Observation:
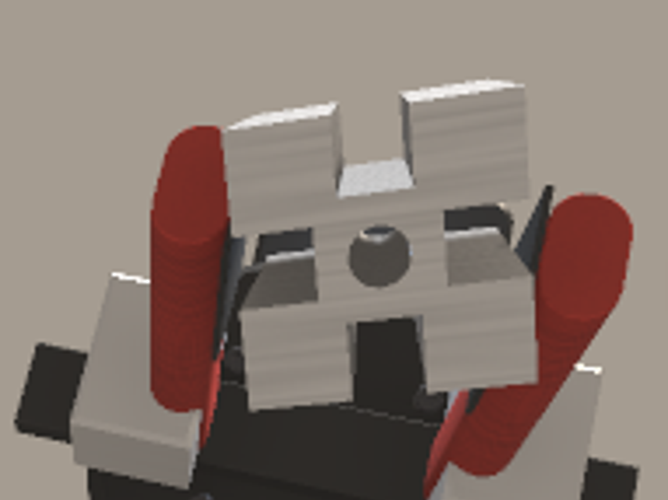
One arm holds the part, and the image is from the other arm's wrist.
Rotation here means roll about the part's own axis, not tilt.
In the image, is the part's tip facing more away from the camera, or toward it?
Toward
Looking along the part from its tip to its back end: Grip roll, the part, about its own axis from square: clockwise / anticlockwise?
Anticlockwise
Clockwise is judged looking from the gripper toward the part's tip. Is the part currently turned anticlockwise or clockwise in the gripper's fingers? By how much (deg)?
Clockwise, 18 degrees
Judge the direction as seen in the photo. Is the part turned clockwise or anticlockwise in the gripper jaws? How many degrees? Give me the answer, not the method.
Anticlockwise, 18 degrees
